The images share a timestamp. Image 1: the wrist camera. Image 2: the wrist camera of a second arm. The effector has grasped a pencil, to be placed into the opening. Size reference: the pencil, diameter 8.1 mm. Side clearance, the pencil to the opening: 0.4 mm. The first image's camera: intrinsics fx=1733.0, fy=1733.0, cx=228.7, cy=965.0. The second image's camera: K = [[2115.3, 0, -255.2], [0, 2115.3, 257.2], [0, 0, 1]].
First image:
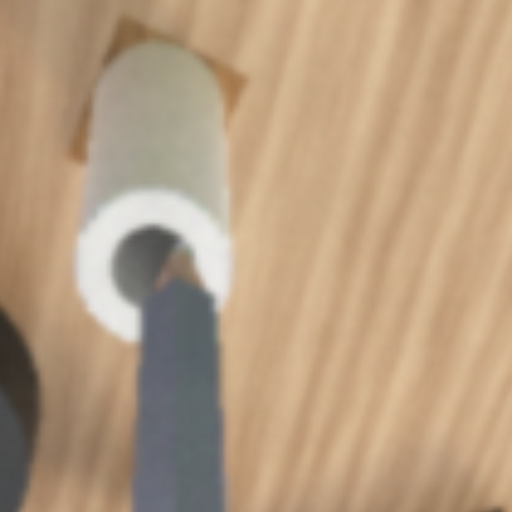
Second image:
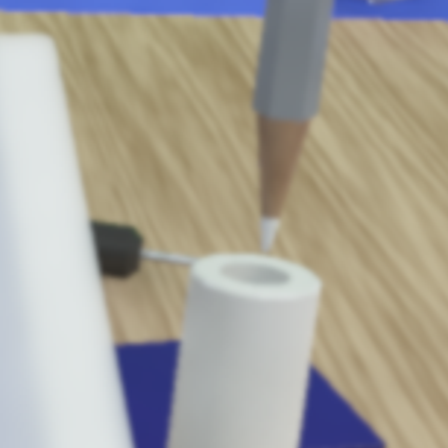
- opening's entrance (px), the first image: (153, 269)
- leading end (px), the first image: (180, 244)
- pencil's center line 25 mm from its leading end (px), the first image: (180, 351)
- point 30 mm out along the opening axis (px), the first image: (149, 401)
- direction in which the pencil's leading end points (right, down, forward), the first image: [-0.02, -0.69, 0.73]
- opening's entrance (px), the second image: (255, 273)
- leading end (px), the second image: (265, 250)
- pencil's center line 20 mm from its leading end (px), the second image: (286, 98)
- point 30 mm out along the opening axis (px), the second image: (286, 41)
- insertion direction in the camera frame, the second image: [-0.05, 0.94, 0.33]
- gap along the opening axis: 0.002 m
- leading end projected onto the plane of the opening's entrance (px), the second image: (263, 264)
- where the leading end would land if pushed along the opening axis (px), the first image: (181, 236)
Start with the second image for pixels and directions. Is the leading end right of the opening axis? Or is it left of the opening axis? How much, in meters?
right, 0.001 m
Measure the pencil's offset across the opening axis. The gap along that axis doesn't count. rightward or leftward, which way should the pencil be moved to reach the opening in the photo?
leftward
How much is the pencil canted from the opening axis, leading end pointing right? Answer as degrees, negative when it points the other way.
0
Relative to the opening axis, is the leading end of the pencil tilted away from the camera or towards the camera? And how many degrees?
0°
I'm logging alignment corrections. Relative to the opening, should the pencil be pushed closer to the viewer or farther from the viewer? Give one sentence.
It should be pushed closer to the viewer.
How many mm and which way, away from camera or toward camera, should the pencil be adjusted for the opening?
4 mm toward the camera.
